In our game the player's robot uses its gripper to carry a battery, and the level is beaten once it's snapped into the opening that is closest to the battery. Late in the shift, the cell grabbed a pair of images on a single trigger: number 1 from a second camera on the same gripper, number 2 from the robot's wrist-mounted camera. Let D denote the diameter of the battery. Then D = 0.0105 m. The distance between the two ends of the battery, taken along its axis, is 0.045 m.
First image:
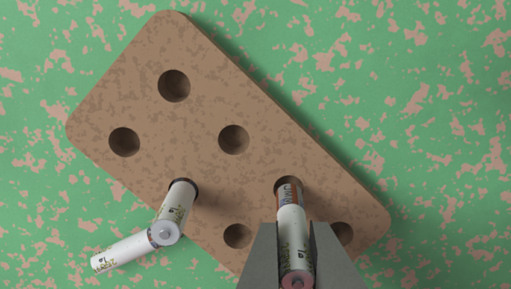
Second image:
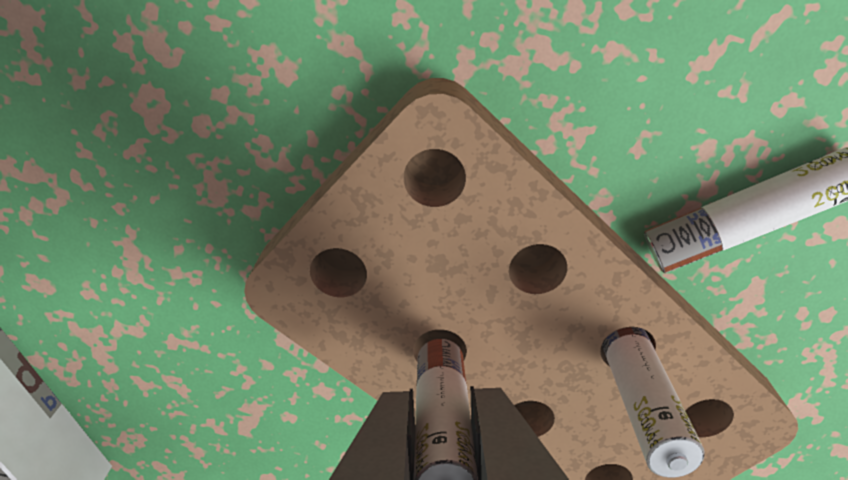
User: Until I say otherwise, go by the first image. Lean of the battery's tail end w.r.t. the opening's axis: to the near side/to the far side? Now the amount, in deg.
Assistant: 11 degrees to the far side
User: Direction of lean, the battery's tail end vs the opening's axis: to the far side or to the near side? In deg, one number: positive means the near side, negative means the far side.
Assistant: -11
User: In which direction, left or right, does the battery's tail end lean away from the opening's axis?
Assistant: left
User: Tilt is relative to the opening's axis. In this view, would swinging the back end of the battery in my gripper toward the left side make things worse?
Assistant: Yes
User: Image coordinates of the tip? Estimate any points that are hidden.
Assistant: (288, 193)
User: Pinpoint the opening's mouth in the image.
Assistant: (288, 189)
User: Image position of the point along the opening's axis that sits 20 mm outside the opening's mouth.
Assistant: (293, 212)
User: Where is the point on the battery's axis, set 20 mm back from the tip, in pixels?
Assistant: (292, 227)
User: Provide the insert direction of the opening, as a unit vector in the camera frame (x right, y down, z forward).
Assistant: [0.01, -0.30, 0.95]
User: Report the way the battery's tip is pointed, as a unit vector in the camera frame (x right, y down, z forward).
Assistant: [0.03, -0.48, 0.88]
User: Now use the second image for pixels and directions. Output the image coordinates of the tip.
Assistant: (440, 358)
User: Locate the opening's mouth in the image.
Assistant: (439, 351)
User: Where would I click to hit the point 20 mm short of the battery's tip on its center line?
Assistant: (442, 406)
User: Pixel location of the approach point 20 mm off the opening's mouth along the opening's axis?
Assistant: (439, 412)
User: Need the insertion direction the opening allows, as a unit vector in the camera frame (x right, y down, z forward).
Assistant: [0.03, -0.46, 0.89]
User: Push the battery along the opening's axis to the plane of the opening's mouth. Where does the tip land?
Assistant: (440, 349)
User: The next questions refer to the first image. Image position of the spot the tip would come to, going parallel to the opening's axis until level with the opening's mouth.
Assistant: (288, 190)
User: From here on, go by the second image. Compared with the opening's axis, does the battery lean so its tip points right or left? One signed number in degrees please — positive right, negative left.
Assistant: -1
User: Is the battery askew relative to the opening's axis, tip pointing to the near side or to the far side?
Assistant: far side
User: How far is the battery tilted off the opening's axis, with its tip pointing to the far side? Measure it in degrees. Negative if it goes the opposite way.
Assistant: 11
